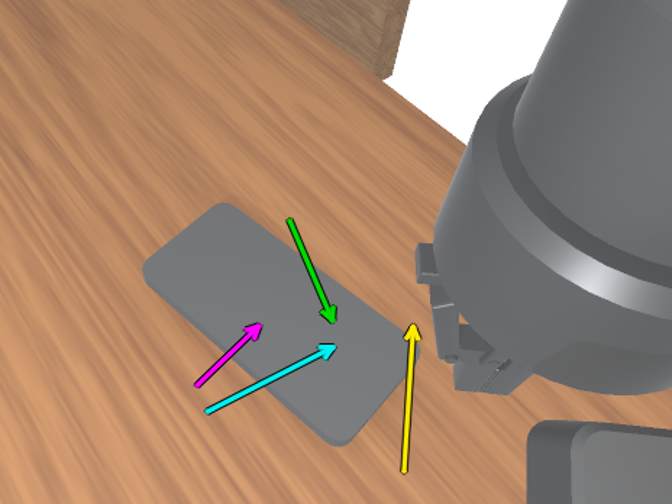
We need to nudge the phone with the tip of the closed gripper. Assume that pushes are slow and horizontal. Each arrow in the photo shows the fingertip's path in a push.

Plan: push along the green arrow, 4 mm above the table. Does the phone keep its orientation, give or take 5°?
No
